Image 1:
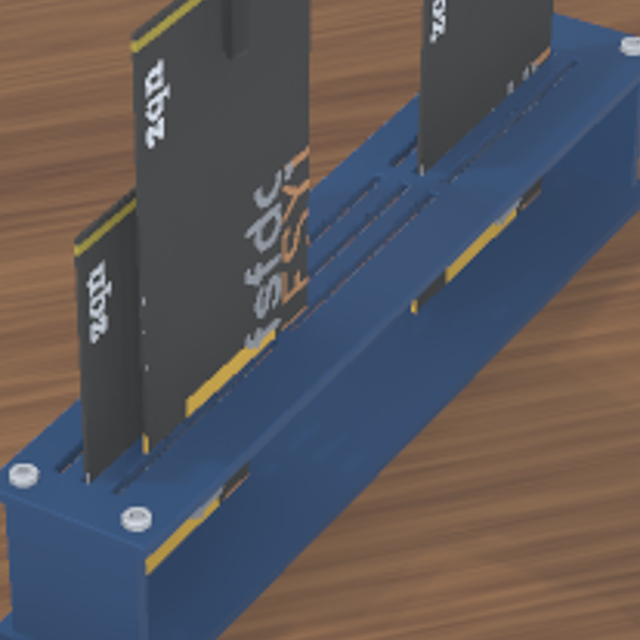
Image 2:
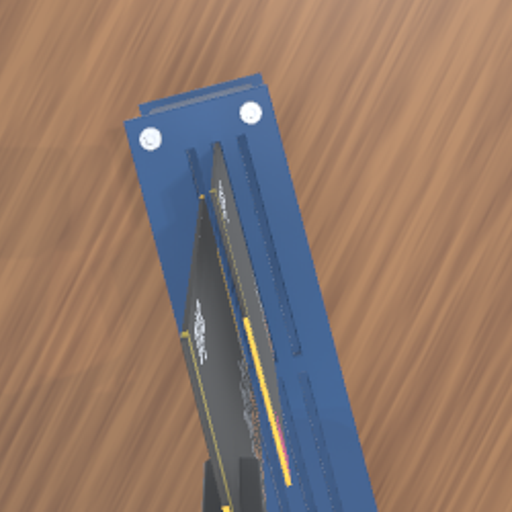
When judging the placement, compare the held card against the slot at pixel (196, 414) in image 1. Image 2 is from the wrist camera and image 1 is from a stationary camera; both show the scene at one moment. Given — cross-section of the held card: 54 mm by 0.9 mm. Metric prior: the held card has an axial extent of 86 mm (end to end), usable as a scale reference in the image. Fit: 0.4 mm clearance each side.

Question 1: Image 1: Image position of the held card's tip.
(227, 379)
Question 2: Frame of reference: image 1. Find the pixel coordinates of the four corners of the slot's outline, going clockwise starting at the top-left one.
(111, 488), (270, 340), (278, 342), (119, 491)
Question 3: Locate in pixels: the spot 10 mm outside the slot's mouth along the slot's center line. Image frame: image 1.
(196, 369)
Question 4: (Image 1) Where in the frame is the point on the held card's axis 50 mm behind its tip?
(225, 146)
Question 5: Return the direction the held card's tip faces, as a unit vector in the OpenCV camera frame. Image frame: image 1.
[0.06, 0.74, 0.67]
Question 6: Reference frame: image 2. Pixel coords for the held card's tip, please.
(229, 303)
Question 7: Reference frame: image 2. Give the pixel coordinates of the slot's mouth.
(219, 260)
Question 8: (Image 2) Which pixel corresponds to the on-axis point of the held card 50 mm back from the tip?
(231, 405)
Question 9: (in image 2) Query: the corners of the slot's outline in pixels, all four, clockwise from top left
(187, 153), (194, 151), (251, 366), (243, 368)
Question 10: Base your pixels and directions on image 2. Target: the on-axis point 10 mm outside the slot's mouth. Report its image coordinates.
(219, 273)
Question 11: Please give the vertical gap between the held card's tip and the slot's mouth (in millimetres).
1.6 mm
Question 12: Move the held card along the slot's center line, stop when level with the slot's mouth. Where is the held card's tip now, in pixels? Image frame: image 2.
(229, 301)
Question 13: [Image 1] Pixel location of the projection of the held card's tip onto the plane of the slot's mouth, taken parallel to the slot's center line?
(227, 386)
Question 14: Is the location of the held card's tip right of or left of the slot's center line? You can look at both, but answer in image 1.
right
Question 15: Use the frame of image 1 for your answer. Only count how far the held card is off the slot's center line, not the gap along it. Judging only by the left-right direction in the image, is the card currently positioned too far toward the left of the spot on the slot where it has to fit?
No
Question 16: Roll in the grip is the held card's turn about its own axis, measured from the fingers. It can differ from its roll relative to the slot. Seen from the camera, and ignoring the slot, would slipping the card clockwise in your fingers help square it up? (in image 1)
Yes
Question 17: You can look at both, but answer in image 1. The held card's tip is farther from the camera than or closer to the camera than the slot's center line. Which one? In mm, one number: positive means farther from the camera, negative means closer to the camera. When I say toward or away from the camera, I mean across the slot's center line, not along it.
8.5
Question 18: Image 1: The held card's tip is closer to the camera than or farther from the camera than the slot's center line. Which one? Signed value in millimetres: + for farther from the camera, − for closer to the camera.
8.5
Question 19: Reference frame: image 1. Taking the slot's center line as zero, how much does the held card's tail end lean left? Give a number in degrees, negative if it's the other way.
0.0
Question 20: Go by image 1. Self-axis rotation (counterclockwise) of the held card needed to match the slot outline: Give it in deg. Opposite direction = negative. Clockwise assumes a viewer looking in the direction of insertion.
0.6
